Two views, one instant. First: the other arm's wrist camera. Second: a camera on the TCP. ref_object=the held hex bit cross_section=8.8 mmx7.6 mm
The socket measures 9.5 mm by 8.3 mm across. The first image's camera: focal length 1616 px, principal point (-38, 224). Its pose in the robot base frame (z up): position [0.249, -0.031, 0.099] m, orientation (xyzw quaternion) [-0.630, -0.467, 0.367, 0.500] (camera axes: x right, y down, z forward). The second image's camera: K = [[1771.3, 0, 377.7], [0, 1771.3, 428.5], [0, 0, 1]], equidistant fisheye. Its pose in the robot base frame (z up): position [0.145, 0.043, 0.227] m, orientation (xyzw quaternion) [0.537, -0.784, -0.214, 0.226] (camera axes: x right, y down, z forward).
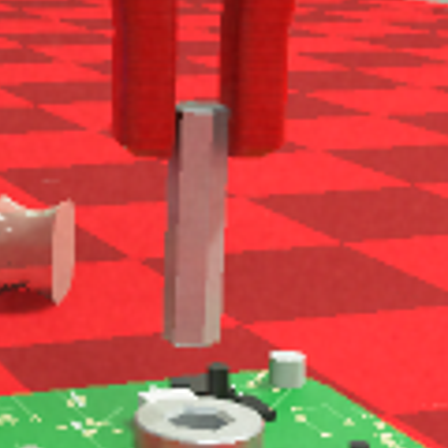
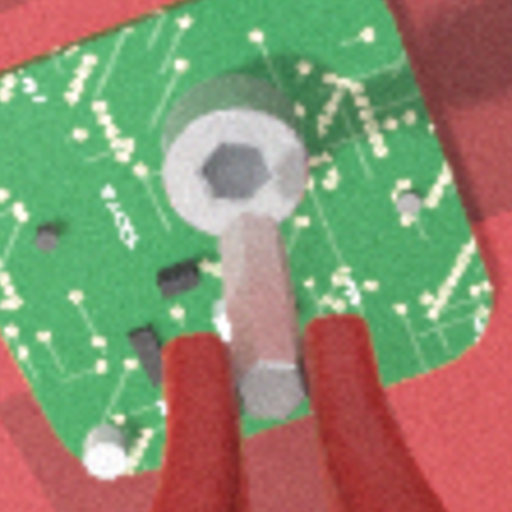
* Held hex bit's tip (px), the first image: (190, 340)
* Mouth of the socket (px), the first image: (198, 417)
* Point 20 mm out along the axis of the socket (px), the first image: (203, 289)
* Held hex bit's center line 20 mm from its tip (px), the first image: (195, 211)
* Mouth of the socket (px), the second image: (236, 175)
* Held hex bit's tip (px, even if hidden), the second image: (251, 237)
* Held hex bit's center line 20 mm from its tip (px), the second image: (262, 318)
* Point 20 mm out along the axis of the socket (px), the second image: (245, 249)
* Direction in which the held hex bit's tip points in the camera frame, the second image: [-0.12, -0.58, 0.81]
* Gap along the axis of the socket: 1.1 cm
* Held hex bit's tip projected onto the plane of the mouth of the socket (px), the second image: (246, 198)
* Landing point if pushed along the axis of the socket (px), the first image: (188, 409)
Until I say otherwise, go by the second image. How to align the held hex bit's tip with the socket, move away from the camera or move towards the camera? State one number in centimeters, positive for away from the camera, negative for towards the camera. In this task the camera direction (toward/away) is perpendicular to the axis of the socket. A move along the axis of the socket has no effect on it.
-0.4
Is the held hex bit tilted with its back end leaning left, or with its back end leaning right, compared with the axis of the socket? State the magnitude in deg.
0°
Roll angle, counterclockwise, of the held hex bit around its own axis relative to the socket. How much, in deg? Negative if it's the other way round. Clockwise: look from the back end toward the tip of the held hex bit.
1
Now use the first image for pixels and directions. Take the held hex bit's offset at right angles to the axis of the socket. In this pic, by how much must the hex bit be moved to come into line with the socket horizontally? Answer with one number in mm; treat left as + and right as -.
-2 mm
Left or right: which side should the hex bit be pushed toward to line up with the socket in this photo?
right
